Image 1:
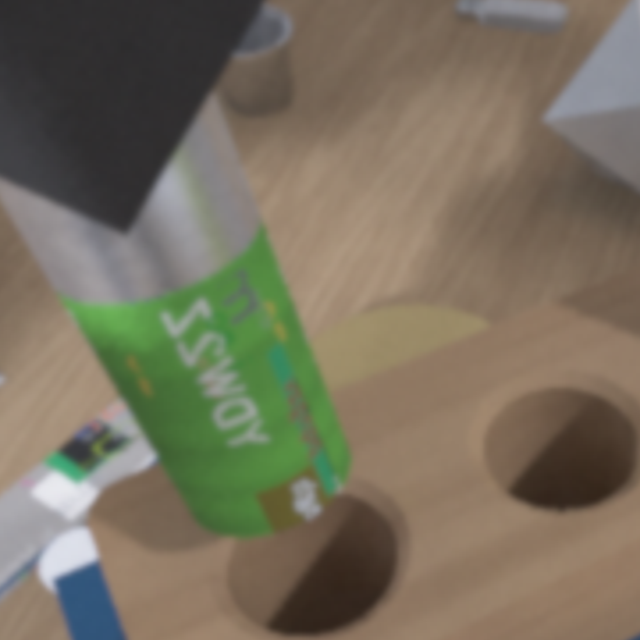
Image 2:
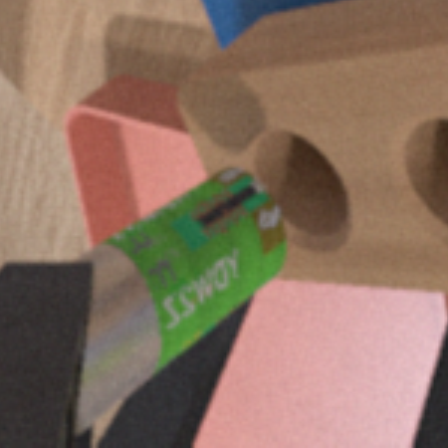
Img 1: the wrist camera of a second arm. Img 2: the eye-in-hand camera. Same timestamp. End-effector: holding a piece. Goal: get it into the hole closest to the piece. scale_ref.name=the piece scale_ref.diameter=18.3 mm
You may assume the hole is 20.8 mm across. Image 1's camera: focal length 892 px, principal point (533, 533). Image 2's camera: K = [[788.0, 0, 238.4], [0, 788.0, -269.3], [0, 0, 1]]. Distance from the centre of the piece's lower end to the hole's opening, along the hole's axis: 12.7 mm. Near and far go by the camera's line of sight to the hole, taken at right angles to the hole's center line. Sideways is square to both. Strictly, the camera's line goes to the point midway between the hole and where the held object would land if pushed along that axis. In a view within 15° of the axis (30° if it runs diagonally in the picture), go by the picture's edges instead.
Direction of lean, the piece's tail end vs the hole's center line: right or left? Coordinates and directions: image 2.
Left
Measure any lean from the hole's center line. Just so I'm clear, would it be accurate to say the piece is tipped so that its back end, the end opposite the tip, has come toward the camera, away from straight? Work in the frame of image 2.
Yes
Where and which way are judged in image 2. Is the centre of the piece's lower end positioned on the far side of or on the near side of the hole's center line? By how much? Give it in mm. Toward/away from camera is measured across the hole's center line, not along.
Near side, 0.7 mm
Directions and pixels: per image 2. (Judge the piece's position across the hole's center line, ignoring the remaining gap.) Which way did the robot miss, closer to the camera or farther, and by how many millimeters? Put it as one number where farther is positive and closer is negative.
-0.7 mm
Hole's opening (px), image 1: (310, 552)
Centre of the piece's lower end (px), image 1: (270, 478)
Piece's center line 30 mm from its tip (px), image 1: (148, 226)
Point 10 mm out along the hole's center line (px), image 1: (290, 505)
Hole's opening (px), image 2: (294, 189)
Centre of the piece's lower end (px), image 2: (247, 222)
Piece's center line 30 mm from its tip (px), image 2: (110, 316)
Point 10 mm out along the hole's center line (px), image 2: (264, 225)
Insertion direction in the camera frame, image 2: [0.59, -0.18, 0.79]
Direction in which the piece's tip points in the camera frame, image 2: [0.67, 0.00, 0.74]
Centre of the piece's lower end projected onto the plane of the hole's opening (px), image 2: (286, 176)
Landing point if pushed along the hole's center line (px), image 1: (297, 540)
